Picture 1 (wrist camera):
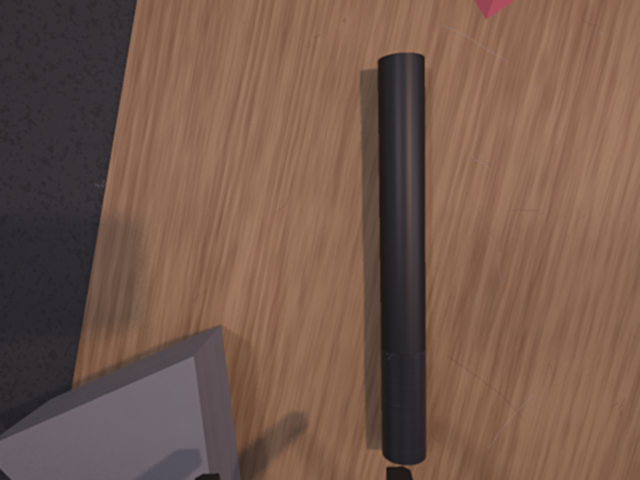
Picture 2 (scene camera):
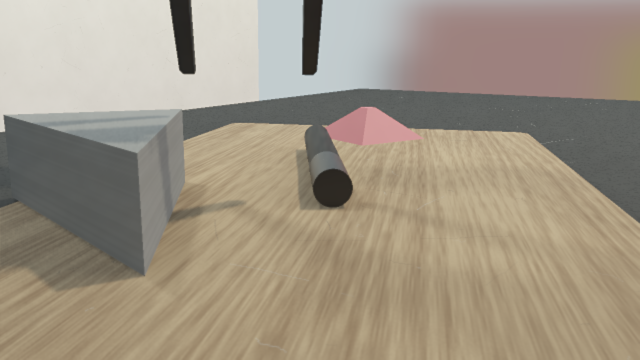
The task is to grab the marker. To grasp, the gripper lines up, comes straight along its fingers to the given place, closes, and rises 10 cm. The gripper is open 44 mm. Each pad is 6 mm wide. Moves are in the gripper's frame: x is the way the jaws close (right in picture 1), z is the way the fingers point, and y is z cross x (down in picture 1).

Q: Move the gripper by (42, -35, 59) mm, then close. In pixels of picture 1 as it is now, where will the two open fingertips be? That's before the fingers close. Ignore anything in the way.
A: (359, 265) and (481, 259)

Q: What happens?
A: It's held firmly, and lifts cleanly.
